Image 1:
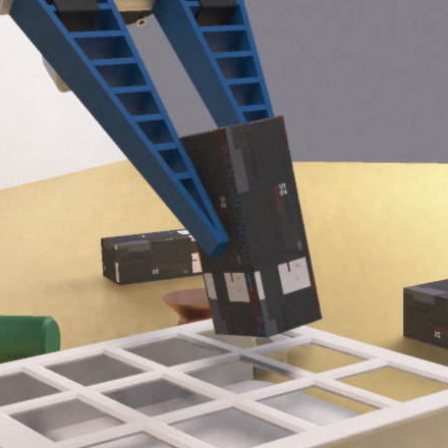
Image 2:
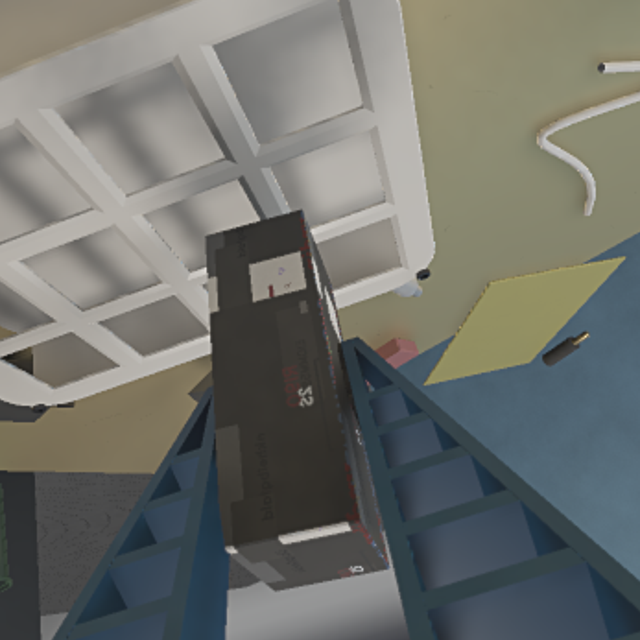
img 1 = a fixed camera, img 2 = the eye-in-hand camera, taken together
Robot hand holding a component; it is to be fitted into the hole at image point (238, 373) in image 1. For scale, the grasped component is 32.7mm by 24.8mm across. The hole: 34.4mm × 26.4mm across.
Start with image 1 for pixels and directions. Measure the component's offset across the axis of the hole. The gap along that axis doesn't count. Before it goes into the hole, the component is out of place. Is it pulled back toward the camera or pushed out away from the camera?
Pushed out
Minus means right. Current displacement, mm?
-11.0 mm
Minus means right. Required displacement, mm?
11.0 mm
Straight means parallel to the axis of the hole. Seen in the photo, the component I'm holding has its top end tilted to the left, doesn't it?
Yes
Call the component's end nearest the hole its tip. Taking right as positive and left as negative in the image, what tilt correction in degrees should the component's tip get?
-10°
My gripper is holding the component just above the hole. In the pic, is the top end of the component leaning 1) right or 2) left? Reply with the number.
2
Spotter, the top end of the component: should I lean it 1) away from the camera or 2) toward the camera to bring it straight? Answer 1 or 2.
2
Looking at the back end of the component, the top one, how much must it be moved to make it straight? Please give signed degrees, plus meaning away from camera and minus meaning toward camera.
-4°
